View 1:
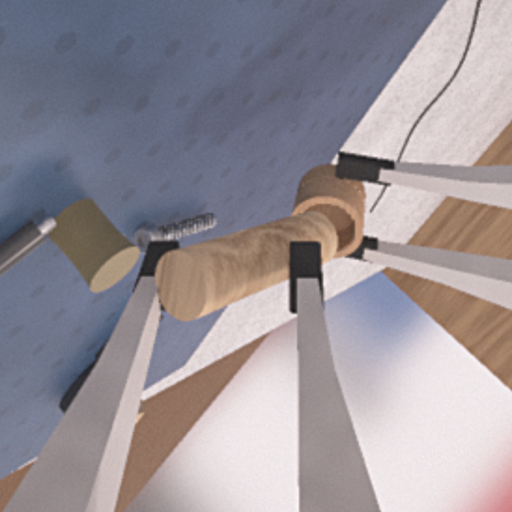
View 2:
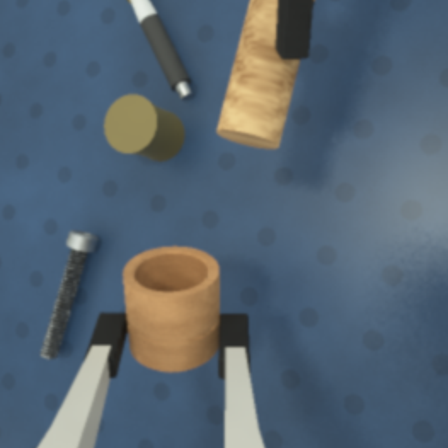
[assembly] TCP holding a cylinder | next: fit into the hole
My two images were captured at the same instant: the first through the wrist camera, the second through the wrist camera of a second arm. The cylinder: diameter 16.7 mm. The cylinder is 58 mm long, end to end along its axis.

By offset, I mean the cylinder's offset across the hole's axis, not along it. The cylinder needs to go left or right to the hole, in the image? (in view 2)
Left

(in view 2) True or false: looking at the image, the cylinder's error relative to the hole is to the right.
True

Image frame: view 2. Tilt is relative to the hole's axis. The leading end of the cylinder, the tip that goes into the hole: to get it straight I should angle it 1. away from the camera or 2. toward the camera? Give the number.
1

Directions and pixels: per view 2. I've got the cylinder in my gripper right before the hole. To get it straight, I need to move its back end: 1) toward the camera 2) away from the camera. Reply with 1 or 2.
1

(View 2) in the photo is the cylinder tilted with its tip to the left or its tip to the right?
left

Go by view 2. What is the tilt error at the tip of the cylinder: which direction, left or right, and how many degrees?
Left, 15.2°

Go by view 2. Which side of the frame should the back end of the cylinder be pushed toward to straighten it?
Left

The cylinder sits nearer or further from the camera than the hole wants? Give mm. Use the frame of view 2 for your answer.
Further, 2.7 mm.

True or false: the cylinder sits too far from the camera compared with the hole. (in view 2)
True
